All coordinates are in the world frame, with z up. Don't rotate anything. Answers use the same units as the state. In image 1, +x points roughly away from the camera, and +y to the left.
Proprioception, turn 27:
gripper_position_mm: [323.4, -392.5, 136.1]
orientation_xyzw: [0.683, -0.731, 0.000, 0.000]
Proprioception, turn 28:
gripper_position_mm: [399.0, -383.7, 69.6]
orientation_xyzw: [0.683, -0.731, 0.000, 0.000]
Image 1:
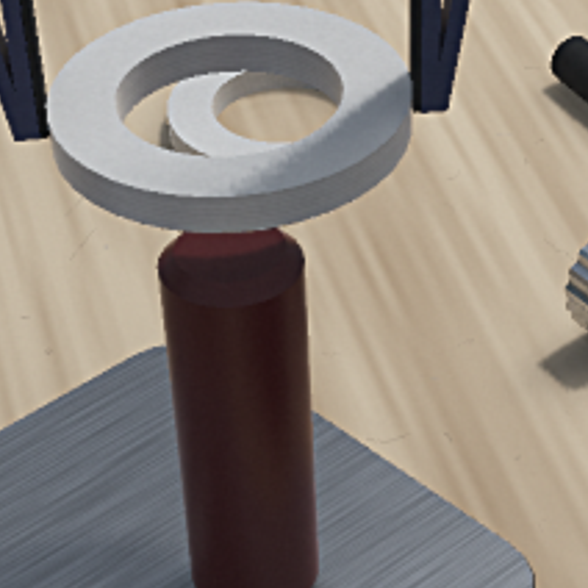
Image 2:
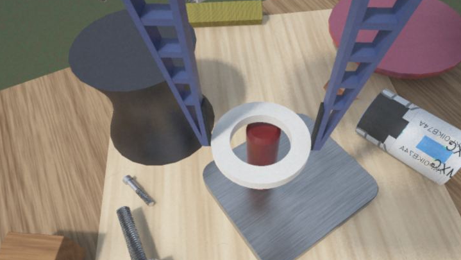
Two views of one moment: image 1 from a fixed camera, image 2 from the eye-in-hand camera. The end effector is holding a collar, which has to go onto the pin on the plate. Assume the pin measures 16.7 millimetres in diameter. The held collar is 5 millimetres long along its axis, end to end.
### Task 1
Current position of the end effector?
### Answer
[399.0, -383.7, 69.6]

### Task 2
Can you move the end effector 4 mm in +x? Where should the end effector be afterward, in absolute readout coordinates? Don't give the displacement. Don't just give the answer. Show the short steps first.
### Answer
Now at [399.0, -383.7, 69.6]
Move by [4.0, 0.0, 0.0]
x: 399.0 + 4.0 = 403.0
y: -383.7 + 0.0 = -383.7
z: 69.6 + 0.0 = 69.6
=> [403.0, -383.7, 69.6]

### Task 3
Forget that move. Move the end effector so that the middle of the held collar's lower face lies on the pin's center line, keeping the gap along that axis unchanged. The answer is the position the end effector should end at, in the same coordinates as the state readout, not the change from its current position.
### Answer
[384.8, -381.6, 69.6]
